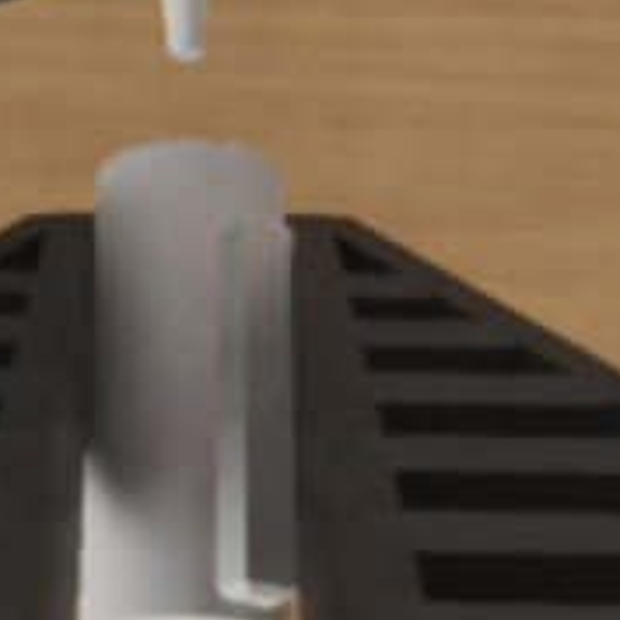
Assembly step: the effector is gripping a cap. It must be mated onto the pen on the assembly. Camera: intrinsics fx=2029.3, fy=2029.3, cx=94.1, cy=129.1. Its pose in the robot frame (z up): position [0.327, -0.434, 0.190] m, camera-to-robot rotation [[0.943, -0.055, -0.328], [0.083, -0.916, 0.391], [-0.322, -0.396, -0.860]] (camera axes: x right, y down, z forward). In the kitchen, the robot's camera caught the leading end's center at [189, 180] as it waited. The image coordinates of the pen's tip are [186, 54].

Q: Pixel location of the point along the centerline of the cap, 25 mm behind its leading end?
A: [185, 578]
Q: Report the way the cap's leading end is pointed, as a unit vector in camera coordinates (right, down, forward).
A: [0.03, -0.87, 0.48]
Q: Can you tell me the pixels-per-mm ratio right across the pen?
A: 16.2
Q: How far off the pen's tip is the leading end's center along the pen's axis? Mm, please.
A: 7.4 mm
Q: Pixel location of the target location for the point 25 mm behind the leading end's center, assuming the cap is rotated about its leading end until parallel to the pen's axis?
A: [201, 593]
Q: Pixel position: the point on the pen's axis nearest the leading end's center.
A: [189, 167]
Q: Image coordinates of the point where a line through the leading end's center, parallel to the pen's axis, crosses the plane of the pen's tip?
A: [186, 69]
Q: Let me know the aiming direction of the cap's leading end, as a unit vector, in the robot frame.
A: [-0.08, 0.99, -0.08]
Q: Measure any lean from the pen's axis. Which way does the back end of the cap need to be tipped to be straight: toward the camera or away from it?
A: The back end needs to be tipped away from the camera.
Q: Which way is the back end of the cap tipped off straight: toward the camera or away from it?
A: The back end is tipped toward the camera.
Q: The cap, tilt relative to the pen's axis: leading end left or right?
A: right
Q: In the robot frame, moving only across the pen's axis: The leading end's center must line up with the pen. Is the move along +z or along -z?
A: +z
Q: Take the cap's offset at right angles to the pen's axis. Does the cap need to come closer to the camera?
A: Yes.
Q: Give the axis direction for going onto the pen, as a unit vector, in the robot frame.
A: [-0.07, 0.99, 0.07]
